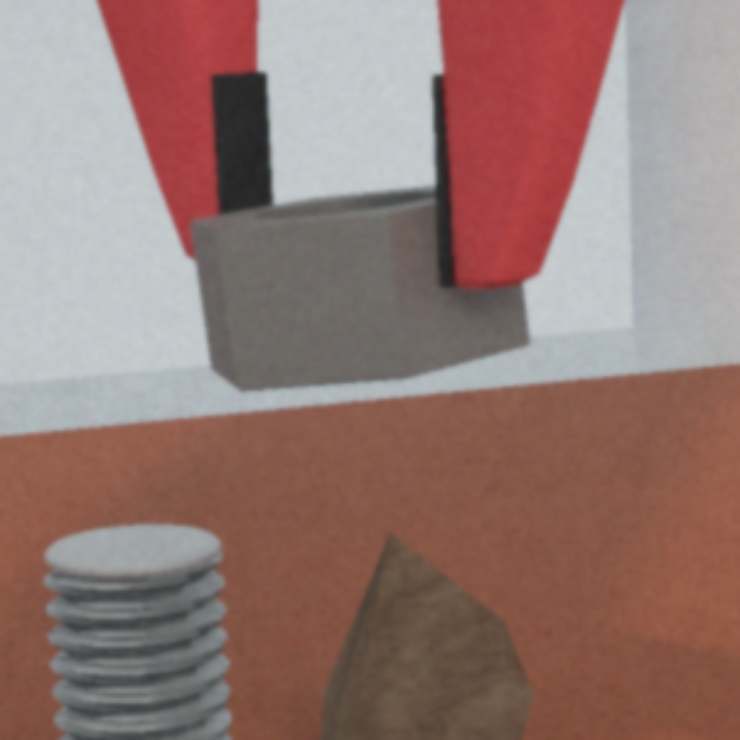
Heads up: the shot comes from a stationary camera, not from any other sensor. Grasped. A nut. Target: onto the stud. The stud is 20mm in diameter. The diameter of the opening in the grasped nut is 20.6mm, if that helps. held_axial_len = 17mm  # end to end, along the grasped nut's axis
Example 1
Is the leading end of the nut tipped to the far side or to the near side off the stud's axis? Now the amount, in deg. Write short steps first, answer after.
If it were straight, the nut would be seen about 81° from end-on
It's seen about 82° from end-on
Its top leans 82 - 81 = 1° to the far side, so its leading end points to the near side
Answer: near side, 1°

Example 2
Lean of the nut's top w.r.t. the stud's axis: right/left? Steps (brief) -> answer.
Leading end at (367, 359)
10 mm back along its center line: (356, 268)
If it were straight, that would be at (364, 268)
The difference has a component of 7.9 px left
At about 9.18 px/mm, that's 7.9 / 9.18 = 0.9 mm
Its top leans asin(0.9 / 10) = 5° that way, so its leading end points right
Answer: left

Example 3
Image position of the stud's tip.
(132, 543)

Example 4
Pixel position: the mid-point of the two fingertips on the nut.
(353, 273)

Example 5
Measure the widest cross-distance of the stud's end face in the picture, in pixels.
166 px

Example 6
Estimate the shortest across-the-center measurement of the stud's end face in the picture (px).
37 px

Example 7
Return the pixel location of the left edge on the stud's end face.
(49, 548)

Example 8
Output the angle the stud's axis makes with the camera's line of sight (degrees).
77°

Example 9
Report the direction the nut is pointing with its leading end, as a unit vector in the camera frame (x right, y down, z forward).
[0.12, 0.98, 0.18]

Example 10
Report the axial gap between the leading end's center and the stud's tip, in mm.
19.5 mm

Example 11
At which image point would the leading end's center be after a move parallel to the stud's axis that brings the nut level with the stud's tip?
(375, 532)

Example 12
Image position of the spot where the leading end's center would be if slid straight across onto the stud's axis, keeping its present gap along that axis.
(121, 369)

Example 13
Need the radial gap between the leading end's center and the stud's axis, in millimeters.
26.8 mm
